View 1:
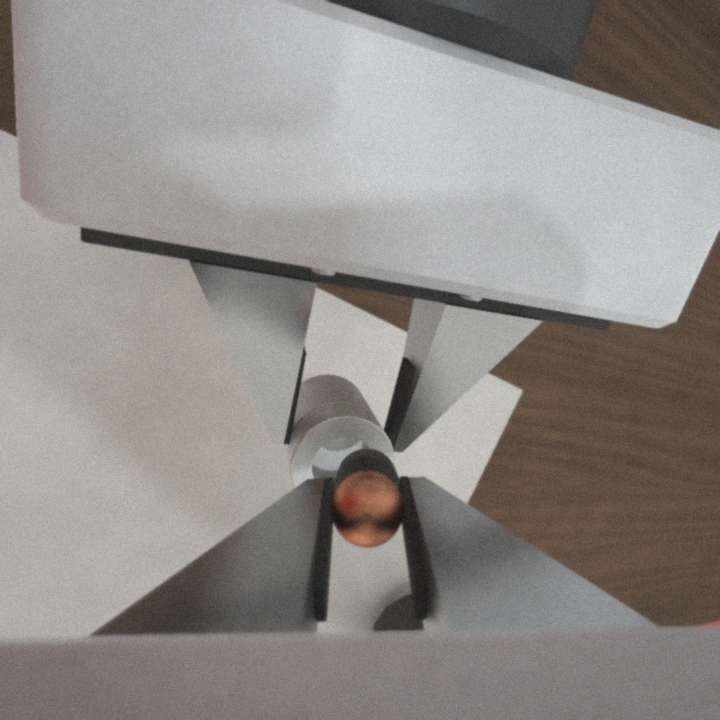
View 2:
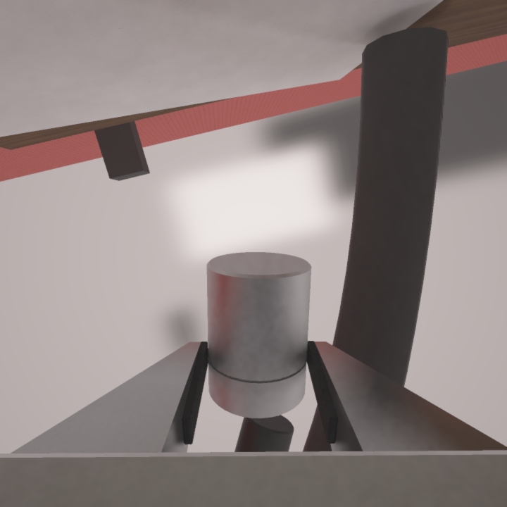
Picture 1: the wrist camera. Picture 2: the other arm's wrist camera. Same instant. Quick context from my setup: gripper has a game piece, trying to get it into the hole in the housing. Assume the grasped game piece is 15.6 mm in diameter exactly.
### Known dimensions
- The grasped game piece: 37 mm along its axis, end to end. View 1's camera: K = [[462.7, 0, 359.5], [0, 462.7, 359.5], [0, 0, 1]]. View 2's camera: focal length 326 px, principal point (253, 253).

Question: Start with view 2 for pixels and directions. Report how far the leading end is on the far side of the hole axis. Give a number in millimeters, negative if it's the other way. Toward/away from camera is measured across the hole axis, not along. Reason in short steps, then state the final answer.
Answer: View 2: leading end at (269, 418), hole at (256, 385)
View 1: leading end at (366, 478), hole at (343, 466)
Let g be the gap along the axis, d the offset away from view 2's camera, and s the offset to the right in view 2
s ≈ 4.2 mm
In view 2 it looks 9.3 mm out along the axis: 0.83 g - 0.56 d + 0.01 s = 9.3
In view 1 it looks 5.0 mm out along the axis: 0.5 g + 0.79 d + 0.36 s = 5.0
Solving: g = 9.9 mm, d = -1.9 mm
So: -1.9
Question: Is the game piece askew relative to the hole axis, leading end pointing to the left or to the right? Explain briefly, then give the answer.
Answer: Leading end at (269, 418)
10 mm back along its center line: (261, 452)
If it were straight, that would be at (269, 446)
The difference has a component of 8.0 px to the left
At about 3.25 px/mm, that's 8.0 / 3.25 = 2.5 mm
Its rear end leans asin(2.5 / 10) = 14° that way, so its leading end points to the right
So: Right
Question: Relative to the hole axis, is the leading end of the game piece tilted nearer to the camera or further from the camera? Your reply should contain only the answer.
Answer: Further
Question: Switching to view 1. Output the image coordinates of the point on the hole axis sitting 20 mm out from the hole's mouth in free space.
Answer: (357, 507)
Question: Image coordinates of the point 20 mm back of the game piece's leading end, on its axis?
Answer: (367, 496)
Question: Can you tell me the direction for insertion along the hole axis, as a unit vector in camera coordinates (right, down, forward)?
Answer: [-0.20, -0.26, 0.94]
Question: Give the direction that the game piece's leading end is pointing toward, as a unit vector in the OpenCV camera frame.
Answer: [0.01, 0.06, 1.00]
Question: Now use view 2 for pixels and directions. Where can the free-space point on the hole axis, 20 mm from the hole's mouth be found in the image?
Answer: (255, 442)
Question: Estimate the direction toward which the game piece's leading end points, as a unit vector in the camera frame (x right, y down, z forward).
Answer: [0.27, -0.96, 0.10]
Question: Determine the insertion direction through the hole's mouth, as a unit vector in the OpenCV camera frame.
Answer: [0.01, -0.98, -0.20]
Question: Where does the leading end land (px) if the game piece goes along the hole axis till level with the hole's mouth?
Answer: (270, 390)
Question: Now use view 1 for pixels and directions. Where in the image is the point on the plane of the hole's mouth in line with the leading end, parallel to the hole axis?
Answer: (359, 460)
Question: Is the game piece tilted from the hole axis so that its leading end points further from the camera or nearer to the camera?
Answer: Further
